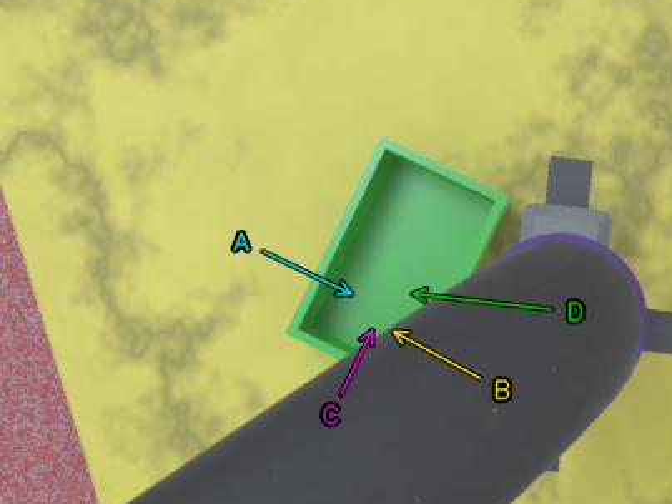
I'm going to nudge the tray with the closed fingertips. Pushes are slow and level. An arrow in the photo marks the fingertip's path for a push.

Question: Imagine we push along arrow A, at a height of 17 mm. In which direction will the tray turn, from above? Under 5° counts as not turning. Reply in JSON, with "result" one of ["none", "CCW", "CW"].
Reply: {"result": "CCW"}

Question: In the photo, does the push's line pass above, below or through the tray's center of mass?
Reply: Below it

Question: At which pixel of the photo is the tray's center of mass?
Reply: (402, 265)

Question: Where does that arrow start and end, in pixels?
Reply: From (262, 251) to (351, 293)
